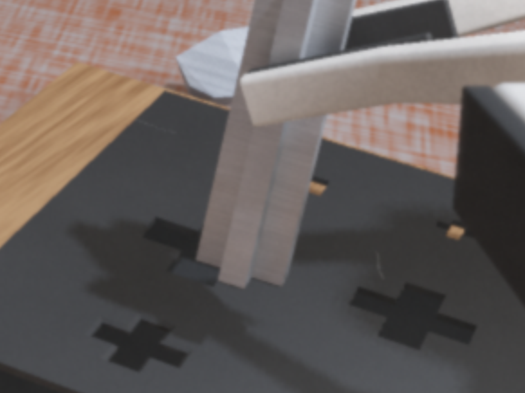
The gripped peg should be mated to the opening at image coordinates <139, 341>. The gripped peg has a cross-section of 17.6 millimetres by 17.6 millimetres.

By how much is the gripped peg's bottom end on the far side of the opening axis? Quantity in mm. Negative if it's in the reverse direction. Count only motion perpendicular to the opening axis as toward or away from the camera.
+7.8
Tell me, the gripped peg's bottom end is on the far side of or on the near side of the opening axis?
far side
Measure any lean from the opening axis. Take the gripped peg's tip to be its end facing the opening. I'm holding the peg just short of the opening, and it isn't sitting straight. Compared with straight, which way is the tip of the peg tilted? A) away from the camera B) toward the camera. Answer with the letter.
B
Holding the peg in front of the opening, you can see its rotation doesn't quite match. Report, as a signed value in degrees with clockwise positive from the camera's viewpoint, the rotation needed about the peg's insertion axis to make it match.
+4 degrees
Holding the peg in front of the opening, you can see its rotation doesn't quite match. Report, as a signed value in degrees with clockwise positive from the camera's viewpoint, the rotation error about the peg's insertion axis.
-4 degrees
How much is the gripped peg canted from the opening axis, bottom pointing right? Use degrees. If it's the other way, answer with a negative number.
-1
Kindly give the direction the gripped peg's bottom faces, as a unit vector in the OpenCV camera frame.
[-0.16, 0.92, 0.36]
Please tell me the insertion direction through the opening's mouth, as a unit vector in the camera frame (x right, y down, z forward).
[-0.12, 0.89, 0.44]
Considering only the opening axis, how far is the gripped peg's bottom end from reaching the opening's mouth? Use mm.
16.1 mm
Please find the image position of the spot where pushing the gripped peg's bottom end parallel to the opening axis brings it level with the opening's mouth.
(226, 338)
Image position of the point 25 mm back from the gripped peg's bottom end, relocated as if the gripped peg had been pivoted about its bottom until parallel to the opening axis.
(264, 160)
